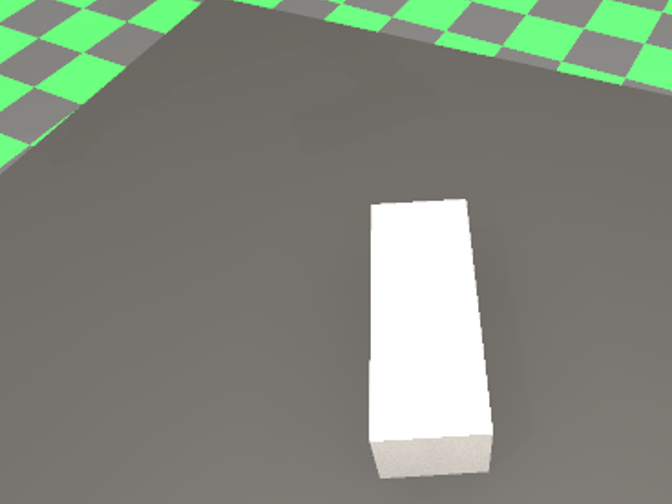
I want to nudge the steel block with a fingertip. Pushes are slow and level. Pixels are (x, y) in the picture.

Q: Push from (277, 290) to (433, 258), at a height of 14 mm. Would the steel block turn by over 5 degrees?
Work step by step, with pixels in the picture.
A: In the picture, it goes mostly right.
The center of mass is at (426, 329). Projected to the push's height, it's at (425, 325).
The push's line passes above the center of mass.
Pushing right, above the center of mass, turns it clockwise.
Answer: Yes
